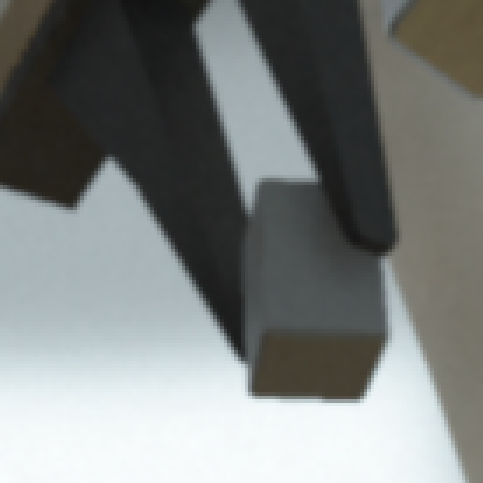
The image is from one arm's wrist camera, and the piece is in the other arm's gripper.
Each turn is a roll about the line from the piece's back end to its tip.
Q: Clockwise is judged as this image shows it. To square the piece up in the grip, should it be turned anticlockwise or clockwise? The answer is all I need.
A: clockwise
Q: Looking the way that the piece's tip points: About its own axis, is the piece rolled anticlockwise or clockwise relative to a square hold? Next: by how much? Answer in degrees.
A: clockwise, 27.2°
